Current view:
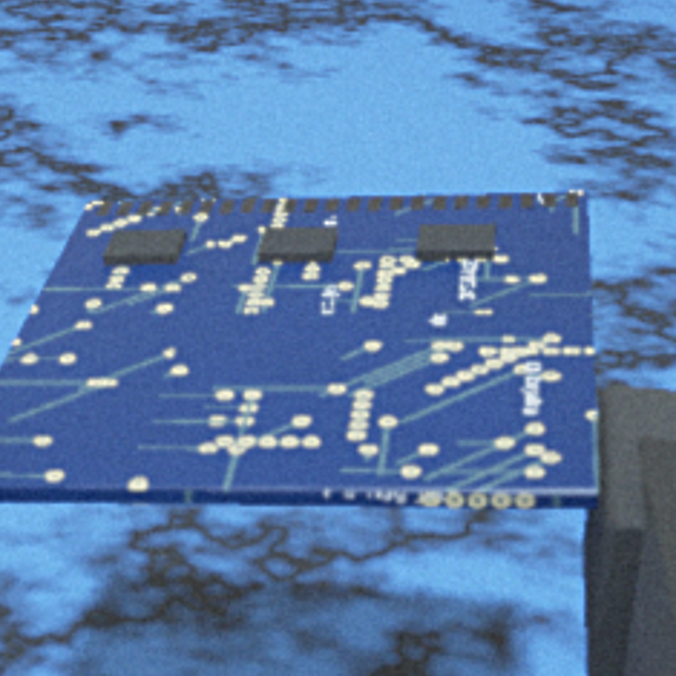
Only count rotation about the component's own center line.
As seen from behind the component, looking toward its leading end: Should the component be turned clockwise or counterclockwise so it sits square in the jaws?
clockwise
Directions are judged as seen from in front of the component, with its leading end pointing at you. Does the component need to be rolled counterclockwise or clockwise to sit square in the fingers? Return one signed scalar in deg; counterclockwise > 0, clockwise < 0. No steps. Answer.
5
